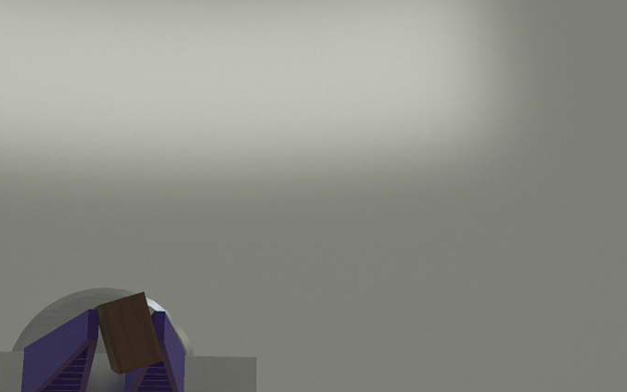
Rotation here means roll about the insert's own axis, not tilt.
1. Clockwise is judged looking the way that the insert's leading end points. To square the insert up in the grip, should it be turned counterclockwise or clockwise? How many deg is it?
counterclockwise, 18.7°

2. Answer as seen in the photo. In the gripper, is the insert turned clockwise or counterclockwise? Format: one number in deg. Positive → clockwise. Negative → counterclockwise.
-18.7

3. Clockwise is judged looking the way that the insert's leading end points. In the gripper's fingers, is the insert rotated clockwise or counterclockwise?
clockwise

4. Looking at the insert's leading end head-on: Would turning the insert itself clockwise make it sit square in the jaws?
yes
